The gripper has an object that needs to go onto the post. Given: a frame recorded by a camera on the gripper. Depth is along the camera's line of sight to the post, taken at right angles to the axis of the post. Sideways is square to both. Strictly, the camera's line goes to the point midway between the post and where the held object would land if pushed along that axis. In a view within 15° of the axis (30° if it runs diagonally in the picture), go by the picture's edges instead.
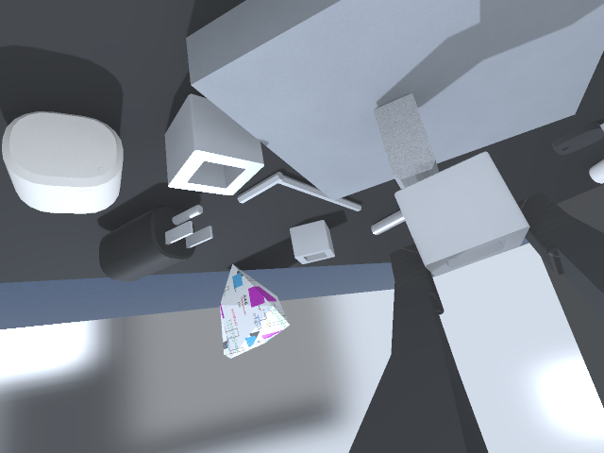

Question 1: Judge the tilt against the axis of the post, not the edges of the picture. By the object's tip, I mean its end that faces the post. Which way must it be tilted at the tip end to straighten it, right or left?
right
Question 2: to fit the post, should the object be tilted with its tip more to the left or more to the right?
right
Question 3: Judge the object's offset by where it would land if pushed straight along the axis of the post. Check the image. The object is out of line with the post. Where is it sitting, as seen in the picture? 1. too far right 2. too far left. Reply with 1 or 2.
1
